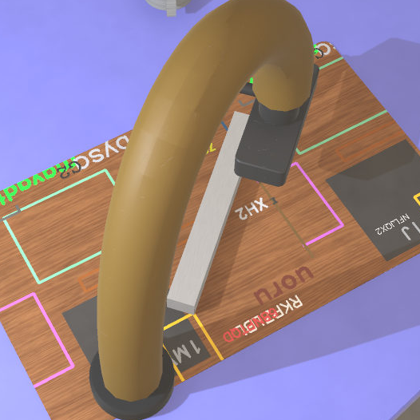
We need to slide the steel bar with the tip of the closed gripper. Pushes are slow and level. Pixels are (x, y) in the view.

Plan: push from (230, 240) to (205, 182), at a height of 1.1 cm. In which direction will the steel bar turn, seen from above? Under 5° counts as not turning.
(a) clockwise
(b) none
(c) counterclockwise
b
